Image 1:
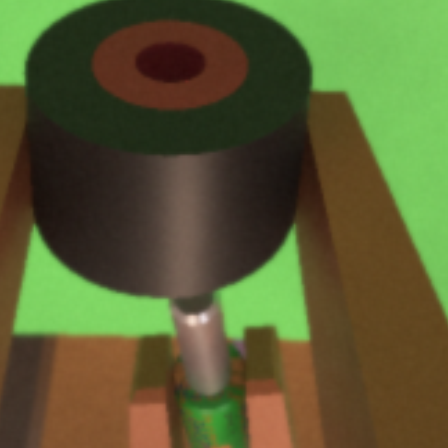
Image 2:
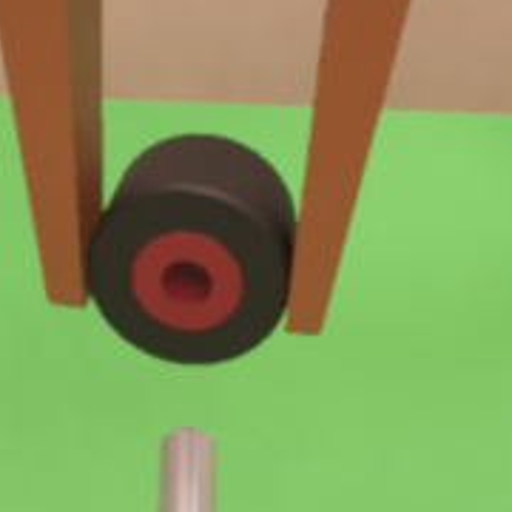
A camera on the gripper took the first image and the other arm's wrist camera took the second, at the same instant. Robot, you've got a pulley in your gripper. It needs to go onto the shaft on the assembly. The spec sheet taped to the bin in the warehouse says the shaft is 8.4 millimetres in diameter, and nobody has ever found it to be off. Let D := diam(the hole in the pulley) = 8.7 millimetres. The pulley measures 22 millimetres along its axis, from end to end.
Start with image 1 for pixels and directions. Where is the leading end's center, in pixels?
[166, 198]
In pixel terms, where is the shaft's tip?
[194, 295]
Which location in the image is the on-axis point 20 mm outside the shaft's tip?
[181, 232]
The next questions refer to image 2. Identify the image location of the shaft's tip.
[188, 439]
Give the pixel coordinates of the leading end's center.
[186, 283]
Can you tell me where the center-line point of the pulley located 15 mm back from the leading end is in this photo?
[198, 241]
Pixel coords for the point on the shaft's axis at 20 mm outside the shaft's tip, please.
[191, 336]
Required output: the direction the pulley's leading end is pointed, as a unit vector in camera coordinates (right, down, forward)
[-0.11, 0.63, -0.77]
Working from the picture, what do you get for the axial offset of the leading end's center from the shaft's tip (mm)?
31 mm
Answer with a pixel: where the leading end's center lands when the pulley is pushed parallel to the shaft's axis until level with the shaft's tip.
[181, 435]
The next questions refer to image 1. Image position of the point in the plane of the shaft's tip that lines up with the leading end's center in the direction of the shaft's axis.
[187, 302]
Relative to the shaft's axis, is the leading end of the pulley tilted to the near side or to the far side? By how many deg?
Near side, 14°
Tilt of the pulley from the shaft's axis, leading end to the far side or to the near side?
Near side
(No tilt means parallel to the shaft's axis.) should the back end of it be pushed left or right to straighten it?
left
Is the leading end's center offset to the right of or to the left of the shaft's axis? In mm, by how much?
Left, 1 mm
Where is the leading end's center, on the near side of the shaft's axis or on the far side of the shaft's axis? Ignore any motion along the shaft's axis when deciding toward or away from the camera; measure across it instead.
Near side
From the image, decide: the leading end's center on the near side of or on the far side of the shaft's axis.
Near side
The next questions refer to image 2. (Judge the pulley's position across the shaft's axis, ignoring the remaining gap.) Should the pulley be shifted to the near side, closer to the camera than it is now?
No
